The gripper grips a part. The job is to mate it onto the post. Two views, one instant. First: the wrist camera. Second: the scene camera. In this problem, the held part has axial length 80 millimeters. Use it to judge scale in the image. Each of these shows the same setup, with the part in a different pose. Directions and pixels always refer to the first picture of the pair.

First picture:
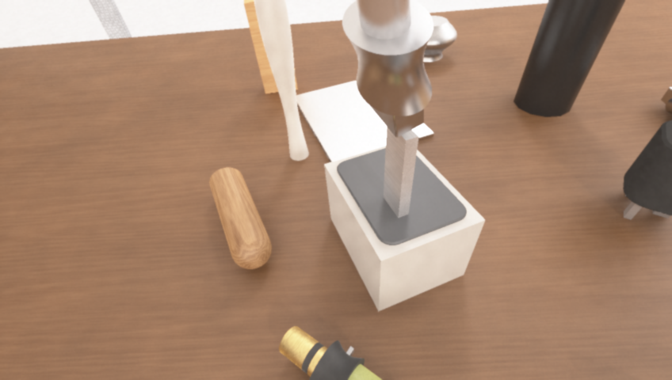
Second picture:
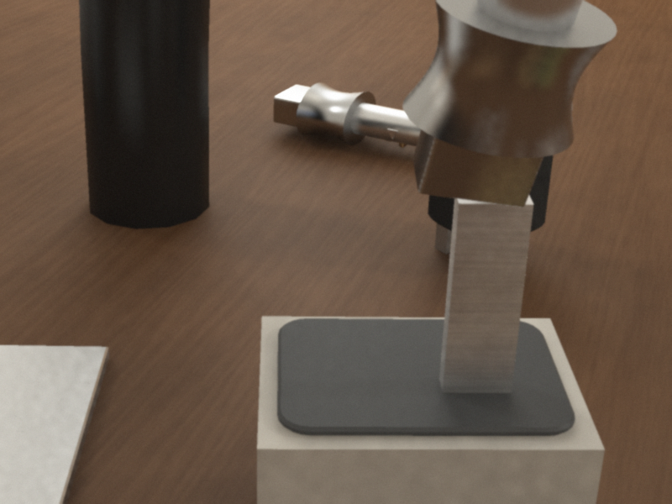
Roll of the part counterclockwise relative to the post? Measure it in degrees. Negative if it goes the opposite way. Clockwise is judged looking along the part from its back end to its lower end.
+1.7

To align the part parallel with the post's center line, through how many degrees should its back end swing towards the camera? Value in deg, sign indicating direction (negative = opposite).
-15.0

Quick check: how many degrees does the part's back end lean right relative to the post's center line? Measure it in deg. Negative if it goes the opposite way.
-7.0

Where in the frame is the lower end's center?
(395, 113)

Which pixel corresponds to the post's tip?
(402, 128)

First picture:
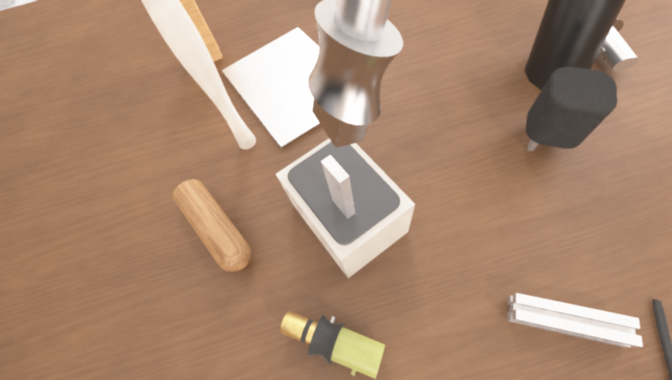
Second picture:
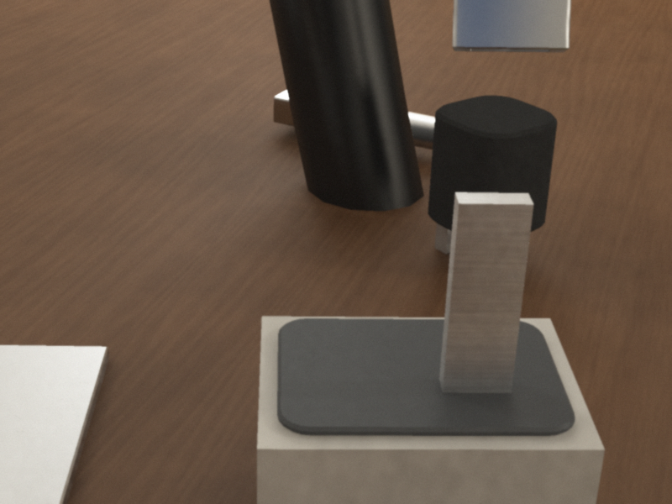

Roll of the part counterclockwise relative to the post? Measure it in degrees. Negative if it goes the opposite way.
-10.0

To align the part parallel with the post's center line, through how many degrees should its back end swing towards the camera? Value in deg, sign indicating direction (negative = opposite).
+8.9

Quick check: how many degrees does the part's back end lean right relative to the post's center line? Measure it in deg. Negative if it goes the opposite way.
+17.1

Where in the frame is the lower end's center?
(337, 125)

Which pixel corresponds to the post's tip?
(334, 168)

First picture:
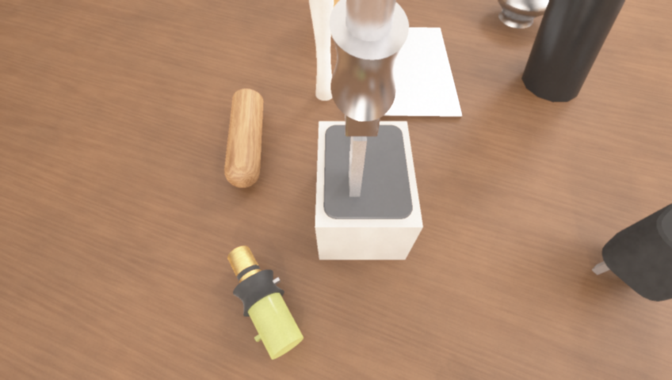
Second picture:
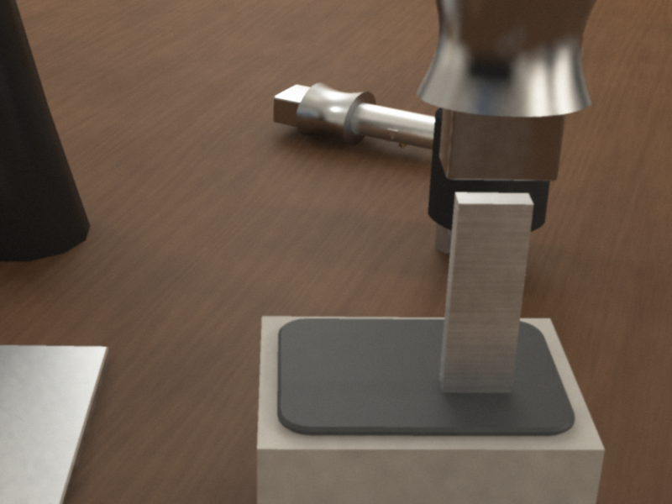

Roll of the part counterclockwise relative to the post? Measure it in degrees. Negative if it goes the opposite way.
0.0

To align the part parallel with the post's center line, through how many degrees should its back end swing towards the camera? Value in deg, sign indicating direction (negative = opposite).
0.0

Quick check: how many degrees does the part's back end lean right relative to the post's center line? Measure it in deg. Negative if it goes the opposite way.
0.0

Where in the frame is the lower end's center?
(360, 115)

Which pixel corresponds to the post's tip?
(359, 127)

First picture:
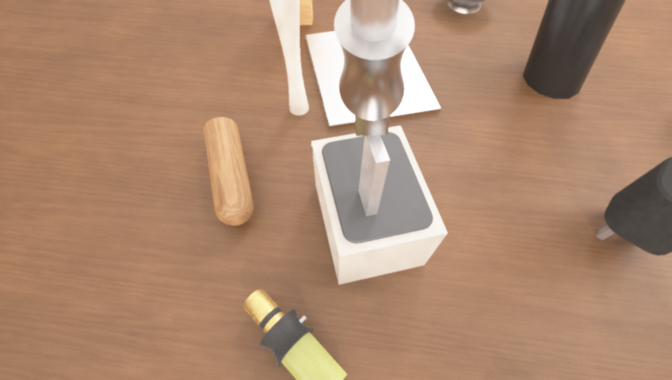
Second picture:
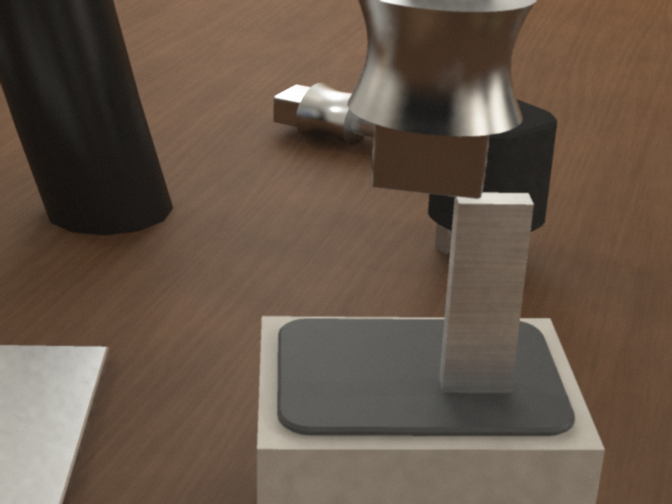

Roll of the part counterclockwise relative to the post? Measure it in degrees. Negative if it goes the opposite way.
-12.8

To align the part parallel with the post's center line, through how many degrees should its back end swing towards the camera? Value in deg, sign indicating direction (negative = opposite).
-1.4

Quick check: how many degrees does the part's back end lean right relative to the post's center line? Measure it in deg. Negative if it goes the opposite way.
-3.5

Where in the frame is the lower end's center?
(370, 114)

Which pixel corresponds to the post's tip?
(377, 146)
